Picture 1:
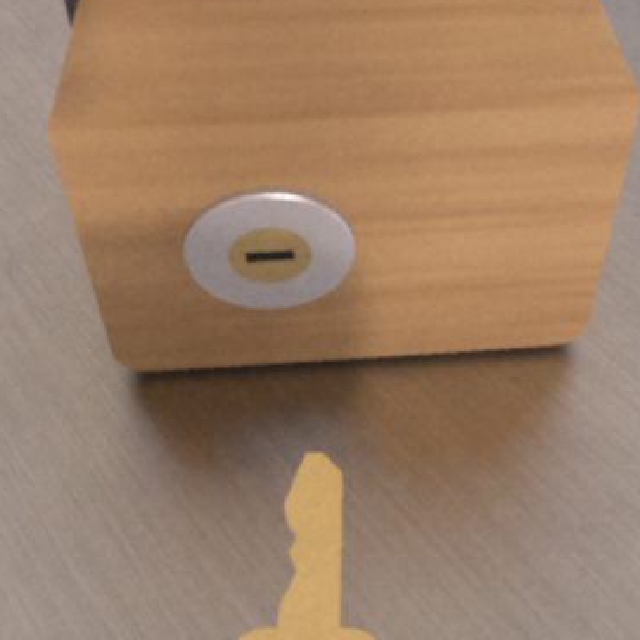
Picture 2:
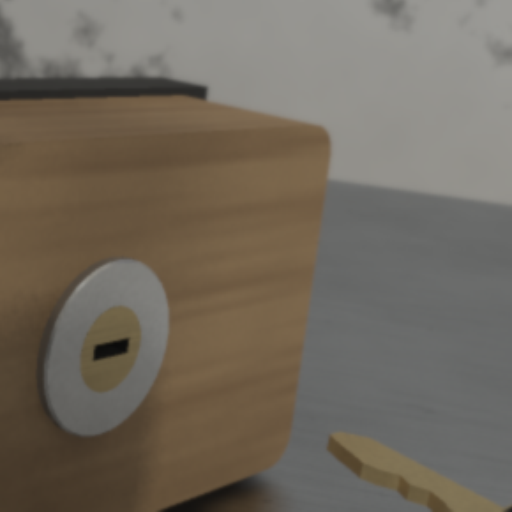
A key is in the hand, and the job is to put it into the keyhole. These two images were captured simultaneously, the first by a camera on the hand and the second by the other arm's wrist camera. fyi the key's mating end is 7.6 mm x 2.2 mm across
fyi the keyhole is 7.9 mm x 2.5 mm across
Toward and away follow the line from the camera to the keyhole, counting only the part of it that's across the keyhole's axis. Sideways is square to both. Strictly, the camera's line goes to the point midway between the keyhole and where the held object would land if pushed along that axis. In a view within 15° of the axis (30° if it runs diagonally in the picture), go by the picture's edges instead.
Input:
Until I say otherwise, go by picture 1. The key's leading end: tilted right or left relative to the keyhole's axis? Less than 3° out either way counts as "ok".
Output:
right
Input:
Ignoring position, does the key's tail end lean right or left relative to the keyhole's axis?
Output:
left
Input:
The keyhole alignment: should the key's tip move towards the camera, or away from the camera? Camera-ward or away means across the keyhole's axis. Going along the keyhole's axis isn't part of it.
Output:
towards
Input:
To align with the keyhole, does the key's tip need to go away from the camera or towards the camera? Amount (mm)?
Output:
1.7 mm towards
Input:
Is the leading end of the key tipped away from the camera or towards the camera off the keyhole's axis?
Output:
towards
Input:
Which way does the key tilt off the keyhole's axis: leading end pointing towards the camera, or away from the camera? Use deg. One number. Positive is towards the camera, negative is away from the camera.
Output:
3
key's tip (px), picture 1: (315, 456)
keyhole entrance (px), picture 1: (270, 256)
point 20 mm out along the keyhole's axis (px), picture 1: (270, 358)
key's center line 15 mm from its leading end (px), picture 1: (310, 567)
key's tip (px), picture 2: (333, 440)
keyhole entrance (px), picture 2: (111, 349)
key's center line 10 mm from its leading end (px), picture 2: (397, 475)
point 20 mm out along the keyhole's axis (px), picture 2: (217, 395)
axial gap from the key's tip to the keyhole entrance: 35.2 mm
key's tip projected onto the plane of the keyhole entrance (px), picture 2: (135, 355)
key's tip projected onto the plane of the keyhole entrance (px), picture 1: (307, 261)
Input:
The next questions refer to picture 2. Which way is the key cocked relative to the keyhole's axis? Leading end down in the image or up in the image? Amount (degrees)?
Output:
5° up
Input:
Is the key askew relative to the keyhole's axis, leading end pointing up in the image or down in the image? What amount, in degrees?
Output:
5° up
